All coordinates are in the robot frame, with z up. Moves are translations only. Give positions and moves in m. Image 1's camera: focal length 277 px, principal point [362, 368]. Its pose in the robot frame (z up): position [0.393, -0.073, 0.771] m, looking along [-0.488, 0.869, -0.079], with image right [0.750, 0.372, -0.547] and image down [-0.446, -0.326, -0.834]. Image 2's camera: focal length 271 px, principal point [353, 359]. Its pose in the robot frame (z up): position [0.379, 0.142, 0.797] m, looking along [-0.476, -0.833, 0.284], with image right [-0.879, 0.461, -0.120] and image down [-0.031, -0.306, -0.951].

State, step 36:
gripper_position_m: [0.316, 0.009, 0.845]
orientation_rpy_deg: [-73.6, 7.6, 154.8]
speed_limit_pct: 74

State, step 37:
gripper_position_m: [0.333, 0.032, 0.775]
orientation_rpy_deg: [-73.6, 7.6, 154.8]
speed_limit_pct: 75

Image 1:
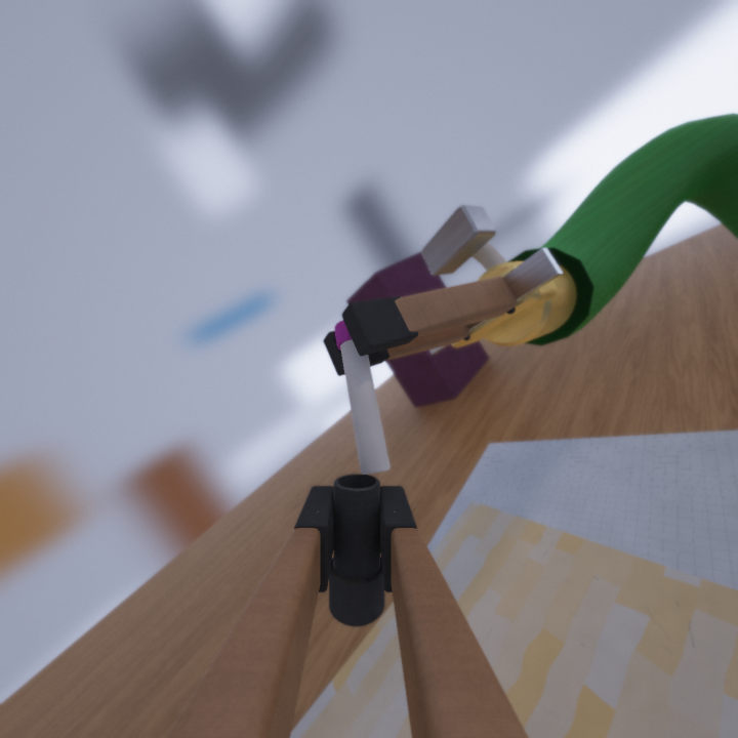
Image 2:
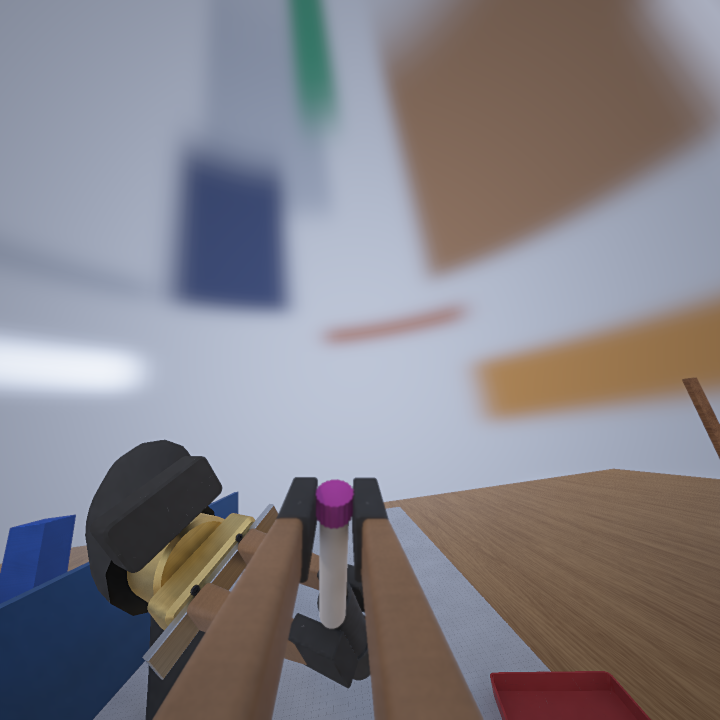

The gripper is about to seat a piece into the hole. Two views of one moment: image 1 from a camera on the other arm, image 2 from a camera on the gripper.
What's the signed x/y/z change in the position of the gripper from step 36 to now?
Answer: [0.017, 0.023, -0.070]
